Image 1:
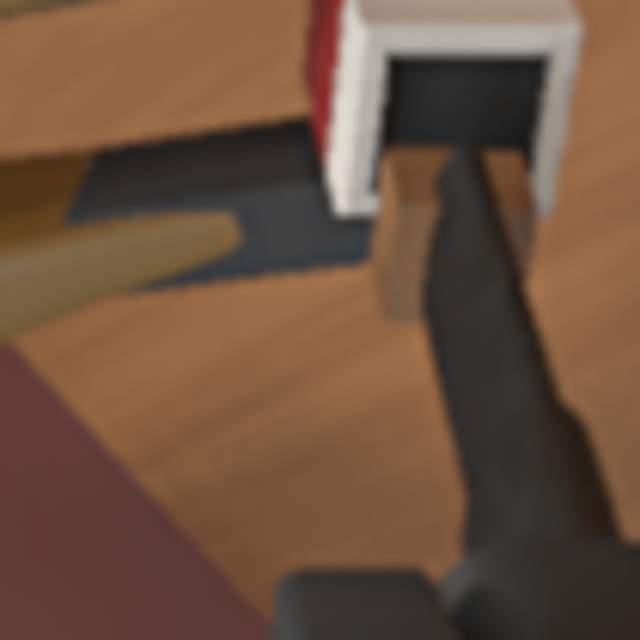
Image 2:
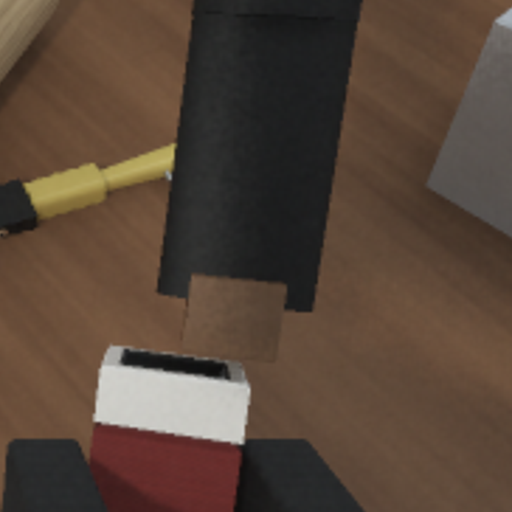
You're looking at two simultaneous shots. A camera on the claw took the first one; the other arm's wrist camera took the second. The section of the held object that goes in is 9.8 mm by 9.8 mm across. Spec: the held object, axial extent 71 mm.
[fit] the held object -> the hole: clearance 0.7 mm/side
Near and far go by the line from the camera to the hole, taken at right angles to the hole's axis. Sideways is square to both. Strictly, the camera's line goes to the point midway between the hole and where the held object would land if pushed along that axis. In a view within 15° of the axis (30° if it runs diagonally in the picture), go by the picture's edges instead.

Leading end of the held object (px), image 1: (443, 205)
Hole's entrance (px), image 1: (459, 124)
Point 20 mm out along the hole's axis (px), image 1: (514, 268)
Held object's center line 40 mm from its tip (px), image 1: (538, 545)
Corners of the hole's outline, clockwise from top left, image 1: (390, 56), (546, 56), (525, 190), (374, 189)
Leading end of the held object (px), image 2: (226, 349)
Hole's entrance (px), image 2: (174, 363)
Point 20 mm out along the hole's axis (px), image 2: (196, 192)
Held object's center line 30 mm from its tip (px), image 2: (264, 83)
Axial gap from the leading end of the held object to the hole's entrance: 2.6 mm
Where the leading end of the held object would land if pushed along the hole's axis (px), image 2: (223, 371)
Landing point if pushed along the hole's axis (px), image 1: (436, 187)
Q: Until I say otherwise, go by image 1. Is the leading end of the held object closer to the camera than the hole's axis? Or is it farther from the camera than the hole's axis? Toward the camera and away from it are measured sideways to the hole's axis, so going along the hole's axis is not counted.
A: Farther
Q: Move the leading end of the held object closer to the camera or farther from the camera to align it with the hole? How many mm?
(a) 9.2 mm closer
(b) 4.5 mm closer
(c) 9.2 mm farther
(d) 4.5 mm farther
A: b
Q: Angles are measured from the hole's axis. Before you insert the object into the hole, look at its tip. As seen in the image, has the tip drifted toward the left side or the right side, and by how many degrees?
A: The right side, 2 degrees
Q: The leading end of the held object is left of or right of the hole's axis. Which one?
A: Left
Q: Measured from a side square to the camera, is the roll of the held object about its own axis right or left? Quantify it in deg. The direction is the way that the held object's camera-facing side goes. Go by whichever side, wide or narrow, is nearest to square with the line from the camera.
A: Right, 20°
